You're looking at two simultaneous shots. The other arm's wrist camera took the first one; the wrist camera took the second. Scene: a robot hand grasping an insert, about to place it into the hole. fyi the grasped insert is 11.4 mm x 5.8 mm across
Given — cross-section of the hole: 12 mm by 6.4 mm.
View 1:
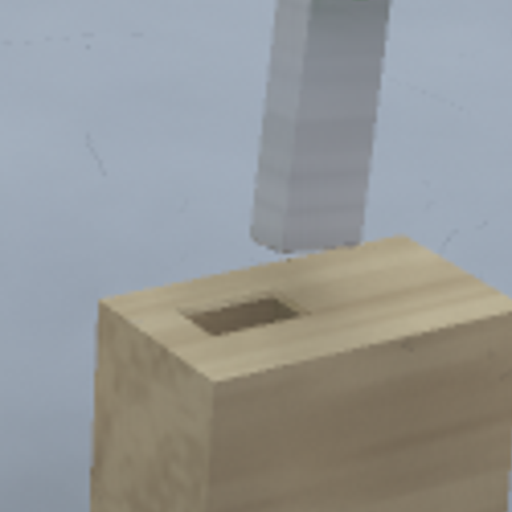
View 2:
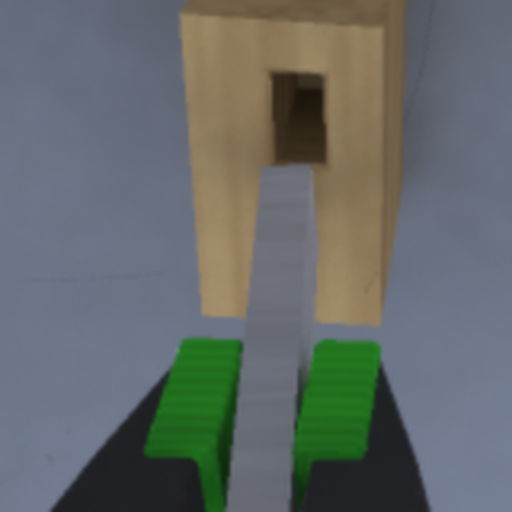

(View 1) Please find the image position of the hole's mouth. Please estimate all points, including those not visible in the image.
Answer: (244, 312)

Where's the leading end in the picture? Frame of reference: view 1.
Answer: (305, 244)

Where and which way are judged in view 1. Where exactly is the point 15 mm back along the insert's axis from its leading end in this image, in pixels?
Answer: (320, 114)

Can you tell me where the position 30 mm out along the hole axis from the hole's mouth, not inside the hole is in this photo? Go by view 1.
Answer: (260, 56)

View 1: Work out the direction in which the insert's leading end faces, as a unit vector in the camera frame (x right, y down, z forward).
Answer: [-0.12, 0.97, 0.21]

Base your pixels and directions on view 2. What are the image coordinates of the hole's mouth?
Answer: (298, 121)

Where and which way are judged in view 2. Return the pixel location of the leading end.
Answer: (290, 201)

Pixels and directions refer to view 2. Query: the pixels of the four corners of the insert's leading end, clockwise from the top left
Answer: (267, 167), (306, 166), (313, 234), (276, 236)

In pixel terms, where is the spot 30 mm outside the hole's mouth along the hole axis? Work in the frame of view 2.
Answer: (260, 246)

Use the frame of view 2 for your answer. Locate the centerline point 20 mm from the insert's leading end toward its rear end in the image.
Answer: (282, 308)

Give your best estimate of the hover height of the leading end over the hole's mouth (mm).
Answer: 6.7

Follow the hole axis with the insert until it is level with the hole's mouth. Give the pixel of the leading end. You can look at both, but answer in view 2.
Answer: (298, 175)

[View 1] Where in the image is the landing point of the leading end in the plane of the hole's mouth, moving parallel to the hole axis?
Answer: (301, 300)

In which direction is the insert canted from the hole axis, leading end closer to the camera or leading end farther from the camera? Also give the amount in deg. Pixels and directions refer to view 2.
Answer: 5° closer

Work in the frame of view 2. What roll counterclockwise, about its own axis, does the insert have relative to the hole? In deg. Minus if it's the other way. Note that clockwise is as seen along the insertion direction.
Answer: 3

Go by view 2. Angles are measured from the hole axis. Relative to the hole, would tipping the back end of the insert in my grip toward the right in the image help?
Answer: No

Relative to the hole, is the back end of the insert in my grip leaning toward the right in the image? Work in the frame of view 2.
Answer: Yes

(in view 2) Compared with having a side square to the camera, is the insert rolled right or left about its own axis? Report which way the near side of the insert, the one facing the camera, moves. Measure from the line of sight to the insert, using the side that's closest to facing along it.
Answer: left

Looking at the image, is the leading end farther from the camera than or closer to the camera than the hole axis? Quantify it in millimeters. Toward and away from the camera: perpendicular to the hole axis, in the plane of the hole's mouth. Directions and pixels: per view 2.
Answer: 7.3 mm farther

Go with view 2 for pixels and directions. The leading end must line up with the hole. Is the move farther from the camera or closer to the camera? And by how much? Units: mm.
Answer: 7.3 mm closer
